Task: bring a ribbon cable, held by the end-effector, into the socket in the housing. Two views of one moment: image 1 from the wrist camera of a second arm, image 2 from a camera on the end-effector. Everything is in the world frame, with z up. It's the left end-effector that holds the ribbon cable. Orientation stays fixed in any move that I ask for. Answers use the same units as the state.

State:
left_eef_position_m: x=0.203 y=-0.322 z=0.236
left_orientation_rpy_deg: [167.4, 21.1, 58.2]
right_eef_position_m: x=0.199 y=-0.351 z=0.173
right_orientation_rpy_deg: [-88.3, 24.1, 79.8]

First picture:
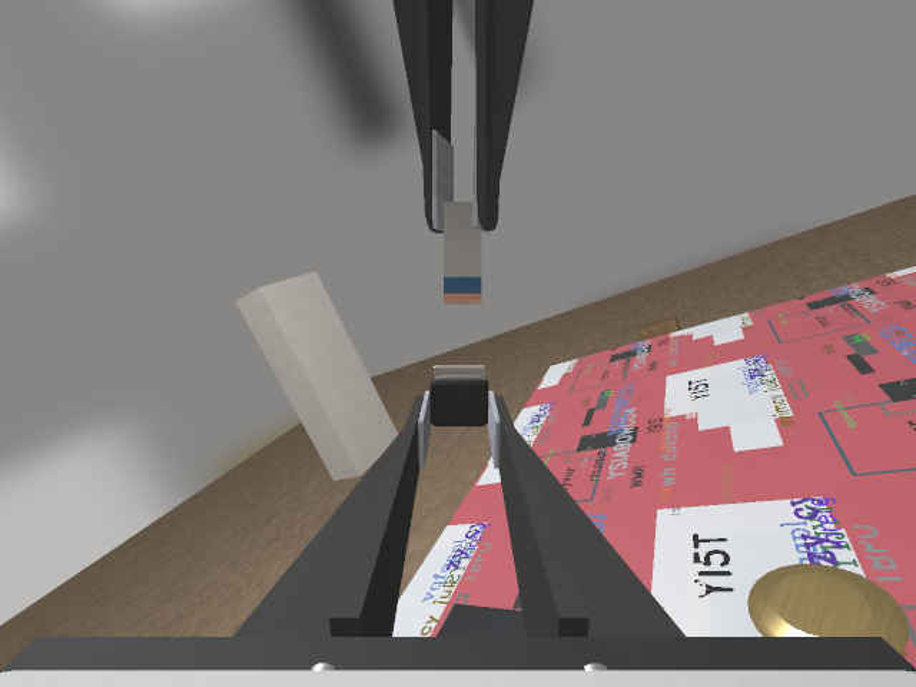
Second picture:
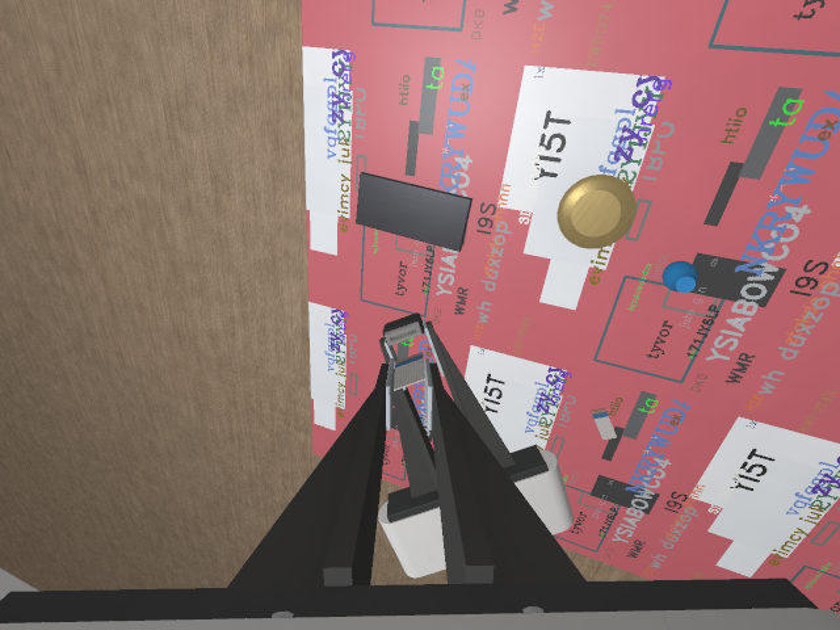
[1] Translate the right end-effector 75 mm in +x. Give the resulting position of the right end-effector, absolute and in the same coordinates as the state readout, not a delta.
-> x=0.274 y=-0.351 z=0.173
